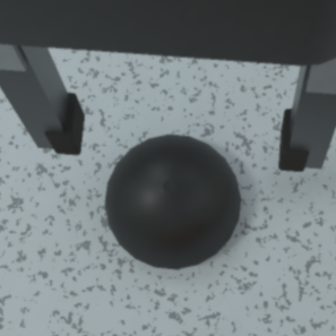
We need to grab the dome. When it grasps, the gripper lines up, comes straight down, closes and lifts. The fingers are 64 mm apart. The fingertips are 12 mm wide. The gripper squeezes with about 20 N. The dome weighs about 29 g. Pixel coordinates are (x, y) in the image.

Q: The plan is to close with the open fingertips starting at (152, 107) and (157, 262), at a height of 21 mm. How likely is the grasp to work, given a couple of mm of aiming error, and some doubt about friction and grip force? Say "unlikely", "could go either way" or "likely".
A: unlikely
